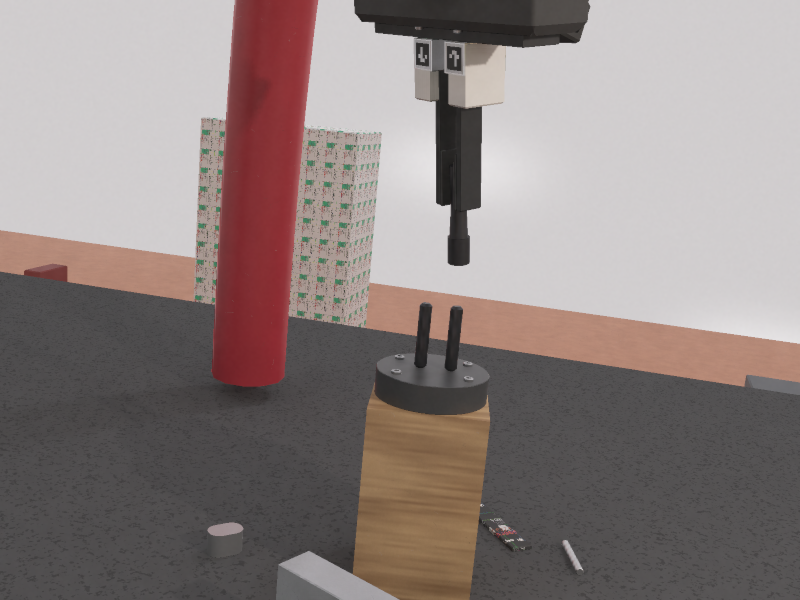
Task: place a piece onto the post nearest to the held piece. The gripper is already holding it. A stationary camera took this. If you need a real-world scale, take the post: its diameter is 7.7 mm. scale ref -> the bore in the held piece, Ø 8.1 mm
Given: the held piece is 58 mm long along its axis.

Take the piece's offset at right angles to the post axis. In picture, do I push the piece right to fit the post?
Yes

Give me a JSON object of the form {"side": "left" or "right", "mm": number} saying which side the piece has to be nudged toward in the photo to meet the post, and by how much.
{"side": "right", "mm": 1.9}

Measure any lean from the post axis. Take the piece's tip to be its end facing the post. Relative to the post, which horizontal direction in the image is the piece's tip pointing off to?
Right

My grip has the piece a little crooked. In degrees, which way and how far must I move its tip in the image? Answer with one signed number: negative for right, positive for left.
5°

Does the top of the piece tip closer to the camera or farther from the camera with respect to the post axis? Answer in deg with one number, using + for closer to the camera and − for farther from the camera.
9

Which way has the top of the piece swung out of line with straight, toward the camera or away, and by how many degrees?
Toward the camera, 9°

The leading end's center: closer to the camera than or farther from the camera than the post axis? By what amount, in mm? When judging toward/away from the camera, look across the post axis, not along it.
Hard to tell from this view: probably between 9.0 mm closer and 3.0 mm farther. A closer look or another angle would help.

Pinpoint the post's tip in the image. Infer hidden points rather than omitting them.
(457, 306)

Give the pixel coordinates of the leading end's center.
(458, 262)

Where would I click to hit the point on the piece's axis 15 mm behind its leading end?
(458, 238)

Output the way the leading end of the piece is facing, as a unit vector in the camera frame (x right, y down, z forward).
[0.02, 0.93, 0.36]

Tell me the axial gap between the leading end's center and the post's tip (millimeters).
26.4

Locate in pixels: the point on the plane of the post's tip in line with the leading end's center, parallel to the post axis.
(454, 306)
